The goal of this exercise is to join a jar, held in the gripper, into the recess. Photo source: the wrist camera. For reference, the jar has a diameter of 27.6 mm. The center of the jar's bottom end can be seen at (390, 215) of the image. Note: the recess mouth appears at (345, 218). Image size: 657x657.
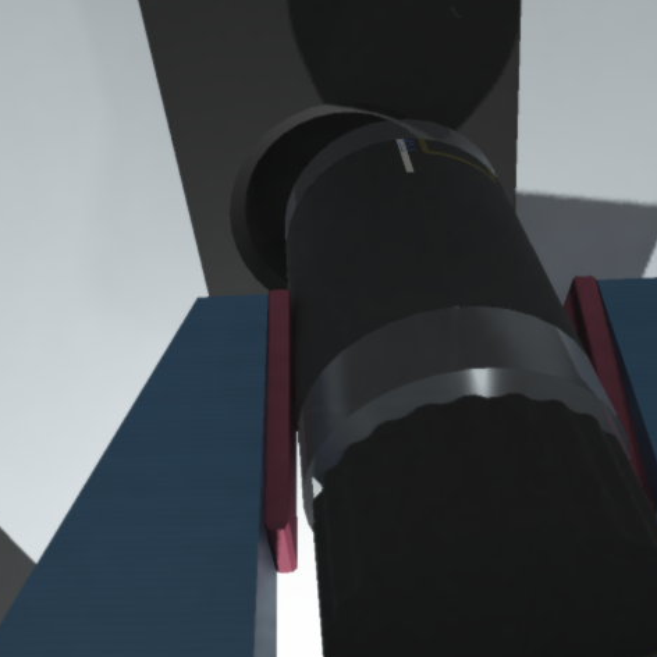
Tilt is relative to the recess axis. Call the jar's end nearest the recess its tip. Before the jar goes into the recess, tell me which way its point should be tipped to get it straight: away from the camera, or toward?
Away

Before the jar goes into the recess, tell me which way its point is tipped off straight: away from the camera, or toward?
Toward

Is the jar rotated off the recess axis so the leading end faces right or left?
Left

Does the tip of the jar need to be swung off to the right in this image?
Yes.

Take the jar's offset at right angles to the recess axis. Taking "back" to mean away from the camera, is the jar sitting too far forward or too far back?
too far forward

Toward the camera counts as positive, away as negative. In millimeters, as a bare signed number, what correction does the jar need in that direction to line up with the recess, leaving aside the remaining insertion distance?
-3.7

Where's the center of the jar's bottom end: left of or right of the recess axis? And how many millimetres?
Right, 6.0 mm

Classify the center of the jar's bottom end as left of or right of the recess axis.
Right

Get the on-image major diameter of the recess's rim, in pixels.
205 px

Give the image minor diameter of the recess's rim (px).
185 px

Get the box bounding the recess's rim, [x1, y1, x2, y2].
[244, 117, 448, 304]

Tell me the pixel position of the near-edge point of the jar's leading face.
(383, 130)

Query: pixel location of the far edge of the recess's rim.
(356, 303)

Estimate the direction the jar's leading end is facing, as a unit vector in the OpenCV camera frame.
[-0.03, -0.65, 0.76]

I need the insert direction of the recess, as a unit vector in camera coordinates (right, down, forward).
[0.04, -0.61, 0.79]

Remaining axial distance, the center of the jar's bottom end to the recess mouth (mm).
8.5 mm

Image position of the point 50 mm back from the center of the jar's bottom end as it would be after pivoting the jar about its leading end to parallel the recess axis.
(436, 495)

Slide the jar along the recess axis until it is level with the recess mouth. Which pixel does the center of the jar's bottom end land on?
(386, 187)

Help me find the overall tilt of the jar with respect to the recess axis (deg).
5°
